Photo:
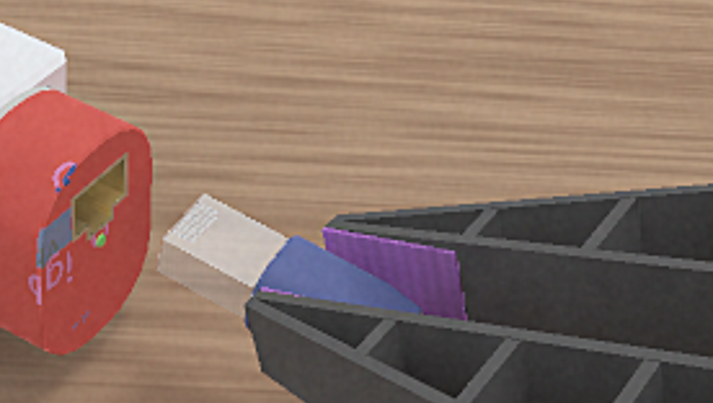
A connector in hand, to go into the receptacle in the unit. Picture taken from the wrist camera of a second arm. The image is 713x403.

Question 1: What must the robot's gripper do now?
Swing the connector's rear end 3° toward the top of the picture and 9° to the near side, pivoting on its tip. Shift the connector 0.6 mm toward the bottom of the picture and 0.6 mm to the far side. Then slide it straight in.
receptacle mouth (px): (99, 197)
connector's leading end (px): (179, 231)
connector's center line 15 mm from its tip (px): (269, 279)
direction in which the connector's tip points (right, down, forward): [-0.86, -0.46, 0.19]
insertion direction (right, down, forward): [-0.85, -0.40, 0.34]
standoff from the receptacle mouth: 14.2 mm
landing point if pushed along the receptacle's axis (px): (99, 192)
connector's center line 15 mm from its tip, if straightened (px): (267, 273)
